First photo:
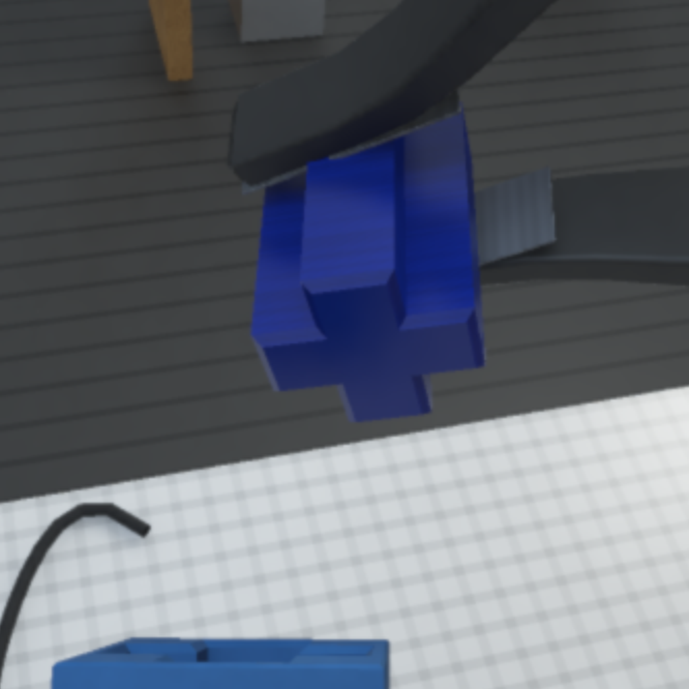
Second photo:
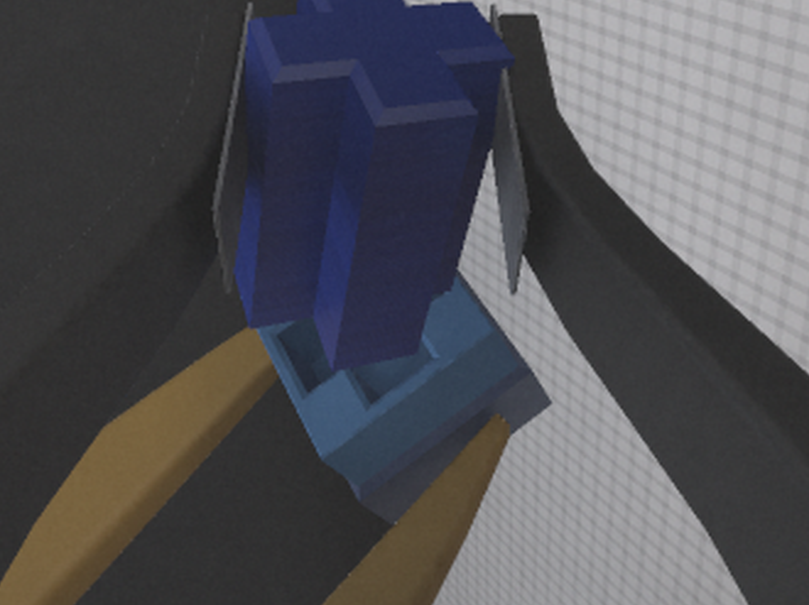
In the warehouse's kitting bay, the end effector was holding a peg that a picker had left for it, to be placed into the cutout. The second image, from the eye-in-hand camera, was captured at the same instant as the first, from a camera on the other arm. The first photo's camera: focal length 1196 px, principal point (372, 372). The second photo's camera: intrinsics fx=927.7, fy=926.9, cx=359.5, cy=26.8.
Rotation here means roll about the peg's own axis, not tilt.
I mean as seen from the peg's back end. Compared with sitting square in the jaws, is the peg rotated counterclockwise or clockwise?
Counterclockwise

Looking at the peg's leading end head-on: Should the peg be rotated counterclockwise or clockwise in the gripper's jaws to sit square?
Counterclockwise

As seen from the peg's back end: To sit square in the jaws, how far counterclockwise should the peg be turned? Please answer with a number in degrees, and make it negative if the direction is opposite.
-19.3

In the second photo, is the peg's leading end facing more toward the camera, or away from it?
Away

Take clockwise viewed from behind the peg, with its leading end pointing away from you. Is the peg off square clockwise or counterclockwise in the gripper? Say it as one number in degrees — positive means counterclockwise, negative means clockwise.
+19.3
